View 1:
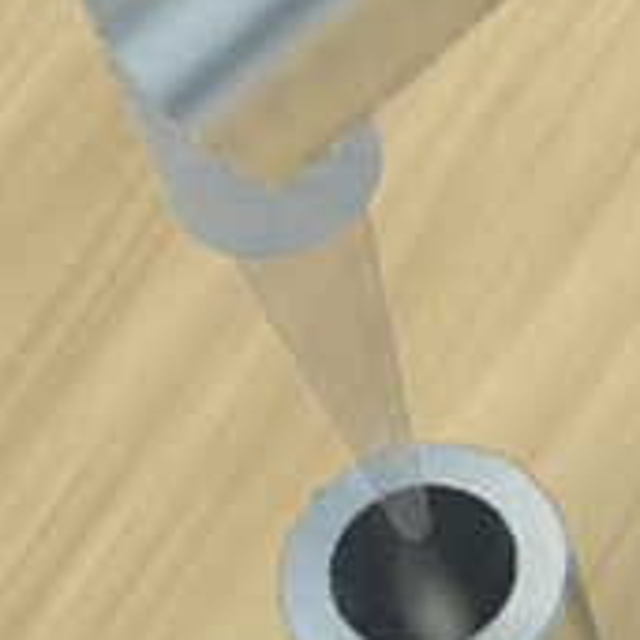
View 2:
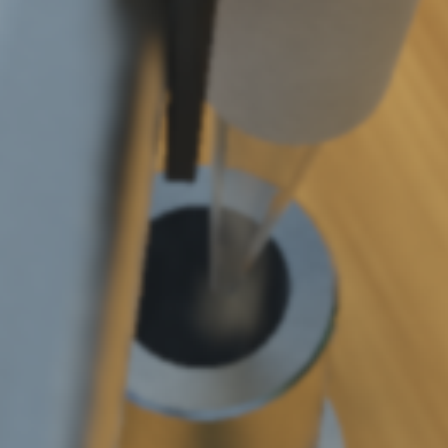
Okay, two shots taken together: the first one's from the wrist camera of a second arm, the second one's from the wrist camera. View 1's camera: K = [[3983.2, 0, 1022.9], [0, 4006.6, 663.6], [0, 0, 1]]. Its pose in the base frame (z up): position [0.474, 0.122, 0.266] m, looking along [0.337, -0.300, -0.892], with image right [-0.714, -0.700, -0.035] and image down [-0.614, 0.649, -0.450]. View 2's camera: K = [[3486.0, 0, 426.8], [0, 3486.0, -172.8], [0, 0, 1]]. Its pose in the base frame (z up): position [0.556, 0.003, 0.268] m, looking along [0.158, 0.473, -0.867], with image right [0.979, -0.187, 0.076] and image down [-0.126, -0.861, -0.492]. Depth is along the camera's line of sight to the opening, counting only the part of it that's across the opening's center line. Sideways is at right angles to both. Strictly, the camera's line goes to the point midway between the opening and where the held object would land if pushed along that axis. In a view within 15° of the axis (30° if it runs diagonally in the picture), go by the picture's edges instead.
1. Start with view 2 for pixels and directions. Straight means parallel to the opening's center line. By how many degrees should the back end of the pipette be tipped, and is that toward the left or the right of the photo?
4.8°, toward the left.
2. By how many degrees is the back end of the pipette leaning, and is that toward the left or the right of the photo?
4.8°, toward the right.
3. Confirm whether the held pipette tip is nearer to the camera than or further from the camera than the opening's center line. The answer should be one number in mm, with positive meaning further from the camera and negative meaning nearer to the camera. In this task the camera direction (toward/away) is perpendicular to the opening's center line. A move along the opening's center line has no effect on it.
-0.6
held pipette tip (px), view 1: x=415, y=528
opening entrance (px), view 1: x=423, y=568
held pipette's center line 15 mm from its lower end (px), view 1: x=351, y=365
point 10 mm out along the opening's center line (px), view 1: x=390, y=475
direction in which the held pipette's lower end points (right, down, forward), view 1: [0.08, 0.51, 0.86]
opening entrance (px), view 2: x=202, y=285
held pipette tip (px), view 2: x=223, y=283
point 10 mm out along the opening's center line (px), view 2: x=206, y=217
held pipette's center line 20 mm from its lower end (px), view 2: x=265, y=139
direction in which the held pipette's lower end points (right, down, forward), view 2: [-0.16, 0.49, 0.86]
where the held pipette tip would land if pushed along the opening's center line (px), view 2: x=223, y=296
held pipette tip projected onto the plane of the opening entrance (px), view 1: x=421, y=546
